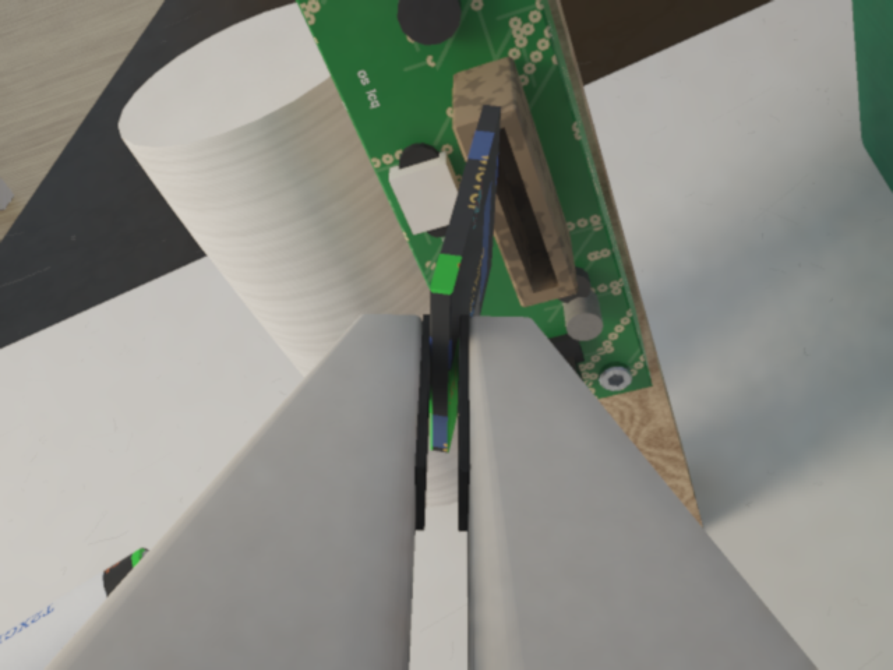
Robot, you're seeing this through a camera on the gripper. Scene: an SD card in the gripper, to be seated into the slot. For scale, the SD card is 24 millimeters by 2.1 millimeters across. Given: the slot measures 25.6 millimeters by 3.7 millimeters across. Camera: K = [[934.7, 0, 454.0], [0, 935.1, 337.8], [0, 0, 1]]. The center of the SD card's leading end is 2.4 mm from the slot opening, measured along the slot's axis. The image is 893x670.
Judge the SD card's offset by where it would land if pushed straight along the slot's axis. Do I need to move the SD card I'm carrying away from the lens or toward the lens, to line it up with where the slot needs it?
I need to move it away from the lens.
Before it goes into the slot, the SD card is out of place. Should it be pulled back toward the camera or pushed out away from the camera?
Pushed out
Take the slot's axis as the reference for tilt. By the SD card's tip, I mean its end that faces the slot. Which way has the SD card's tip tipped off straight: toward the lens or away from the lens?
Toward the lens, by 4°.
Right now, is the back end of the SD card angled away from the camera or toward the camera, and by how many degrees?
Away from the camera, 4 degrees
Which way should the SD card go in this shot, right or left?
It should go right.
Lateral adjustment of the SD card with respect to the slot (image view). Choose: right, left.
Right
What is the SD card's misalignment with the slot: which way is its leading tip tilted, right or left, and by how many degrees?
Right, 10 degrees
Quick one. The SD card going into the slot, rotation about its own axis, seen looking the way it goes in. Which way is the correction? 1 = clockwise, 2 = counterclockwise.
2
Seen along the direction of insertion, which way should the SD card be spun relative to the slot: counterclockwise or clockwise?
It should be spun counterclockwise.
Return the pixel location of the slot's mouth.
(519, 216)
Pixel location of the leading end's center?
(488, 189)
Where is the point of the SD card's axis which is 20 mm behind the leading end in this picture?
(460, 298)
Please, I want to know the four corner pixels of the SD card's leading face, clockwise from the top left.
(483, 103), (501, 105), (492, 263), (476, 261)
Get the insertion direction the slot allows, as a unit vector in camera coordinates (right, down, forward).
[0.00, -0.66, 0.75]
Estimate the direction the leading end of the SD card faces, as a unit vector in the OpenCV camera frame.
[0.18, -0.70, 0.69]
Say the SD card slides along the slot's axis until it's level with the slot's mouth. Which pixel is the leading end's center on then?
(487, 179)
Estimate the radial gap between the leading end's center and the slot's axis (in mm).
7.0
